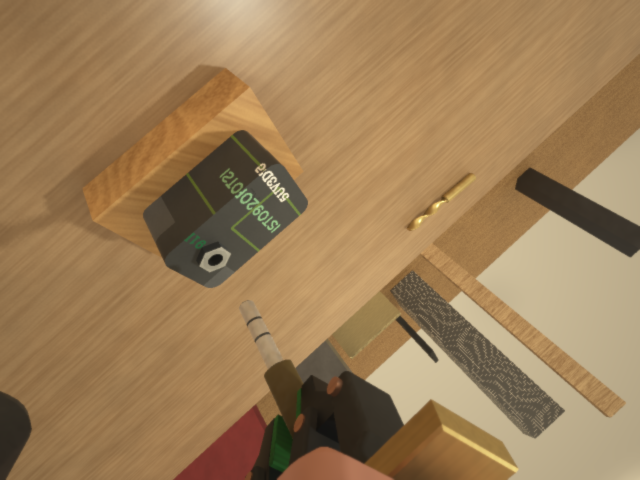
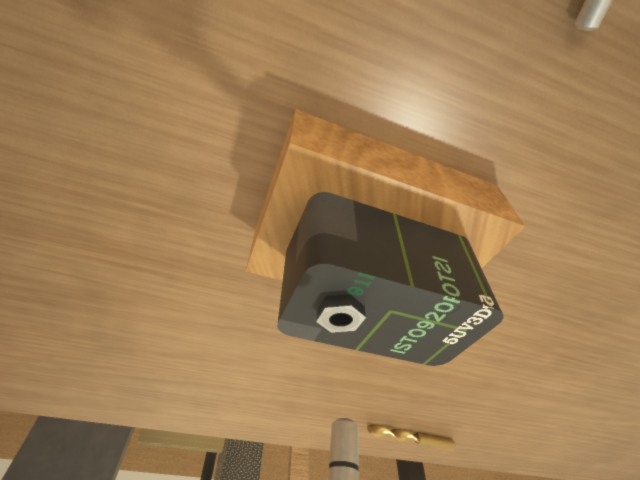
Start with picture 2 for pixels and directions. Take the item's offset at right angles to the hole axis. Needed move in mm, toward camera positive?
1.7 mm
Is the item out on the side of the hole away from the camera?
Yes
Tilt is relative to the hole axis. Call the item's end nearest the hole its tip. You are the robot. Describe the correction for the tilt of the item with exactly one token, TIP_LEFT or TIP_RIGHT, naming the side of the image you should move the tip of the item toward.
TIP_LEFT
